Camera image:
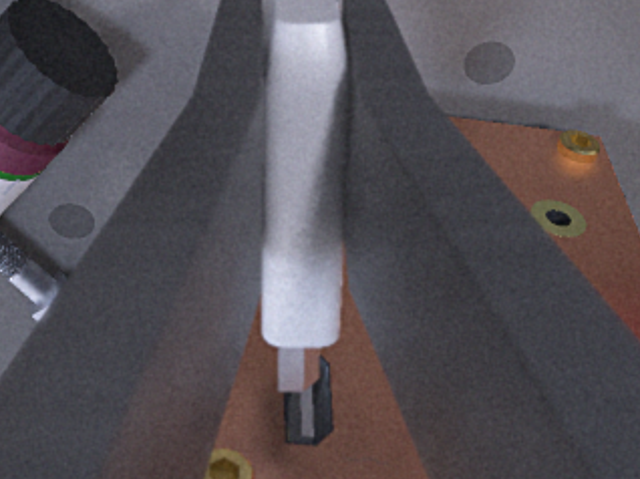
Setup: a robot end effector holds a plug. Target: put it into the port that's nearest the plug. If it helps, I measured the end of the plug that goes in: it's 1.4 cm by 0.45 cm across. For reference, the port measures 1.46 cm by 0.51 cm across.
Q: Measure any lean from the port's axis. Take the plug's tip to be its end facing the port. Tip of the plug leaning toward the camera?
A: Yes
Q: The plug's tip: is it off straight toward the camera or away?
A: Toward, by 3.3°.
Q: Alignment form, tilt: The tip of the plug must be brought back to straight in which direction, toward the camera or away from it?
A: The tip must be brought back 3.3° away from the camera.
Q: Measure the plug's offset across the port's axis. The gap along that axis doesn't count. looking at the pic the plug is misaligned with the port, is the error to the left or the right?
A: to the left
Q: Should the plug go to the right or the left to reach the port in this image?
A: The right
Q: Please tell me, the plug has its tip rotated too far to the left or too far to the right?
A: Too far to the right.
